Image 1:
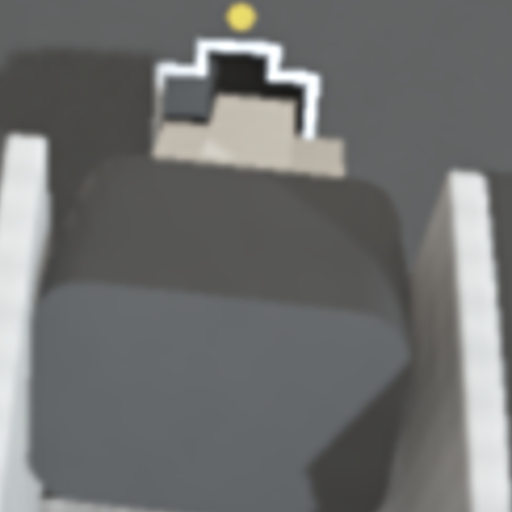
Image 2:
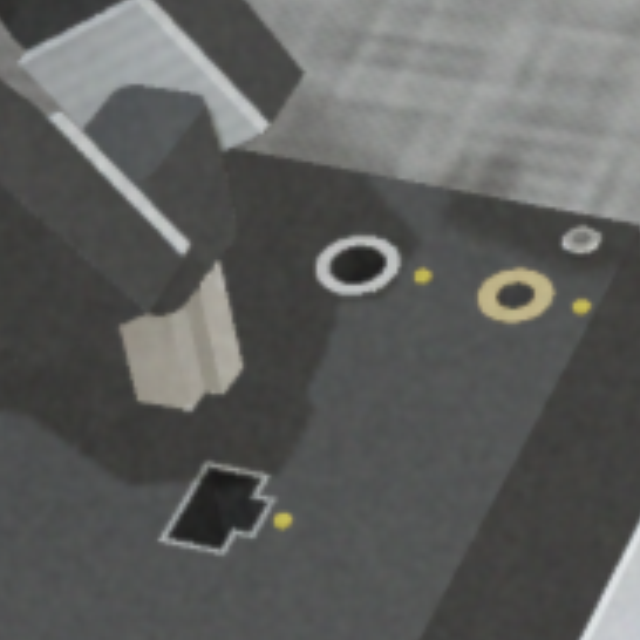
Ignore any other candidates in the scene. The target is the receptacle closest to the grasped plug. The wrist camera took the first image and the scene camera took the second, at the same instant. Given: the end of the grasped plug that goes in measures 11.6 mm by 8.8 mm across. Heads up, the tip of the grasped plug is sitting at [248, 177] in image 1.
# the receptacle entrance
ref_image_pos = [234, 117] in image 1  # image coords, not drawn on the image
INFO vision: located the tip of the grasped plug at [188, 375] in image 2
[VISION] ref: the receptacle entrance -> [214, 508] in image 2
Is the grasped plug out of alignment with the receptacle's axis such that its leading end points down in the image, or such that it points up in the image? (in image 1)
up
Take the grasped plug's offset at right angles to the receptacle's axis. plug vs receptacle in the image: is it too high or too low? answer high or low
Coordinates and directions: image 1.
high
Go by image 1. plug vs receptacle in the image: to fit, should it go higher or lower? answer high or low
low
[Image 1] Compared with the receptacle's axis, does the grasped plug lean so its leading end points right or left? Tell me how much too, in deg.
5° right
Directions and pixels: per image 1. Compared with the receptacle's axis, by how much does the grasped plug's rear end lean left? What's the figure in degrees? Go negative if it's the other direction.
5
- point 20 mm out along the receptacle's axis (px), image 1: [245, 182]
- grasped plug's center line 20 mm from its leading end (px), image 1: [230, 296]
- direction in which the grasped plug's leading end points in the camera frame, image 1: [0.13, -0.49, 0.86]
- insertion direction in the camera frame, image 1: [0.03, -0.44, 0.90]
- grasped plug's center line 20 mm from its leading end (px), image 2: [154, 230]
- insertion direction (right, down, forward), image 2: [0.03, 0.68, 0.73]
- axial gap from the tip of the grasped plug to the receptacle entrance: 21 mm
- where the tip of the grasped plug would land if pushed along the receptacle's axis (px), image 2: [220, 510]
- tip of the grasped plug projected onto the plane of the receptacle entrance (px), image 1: [235, 108]
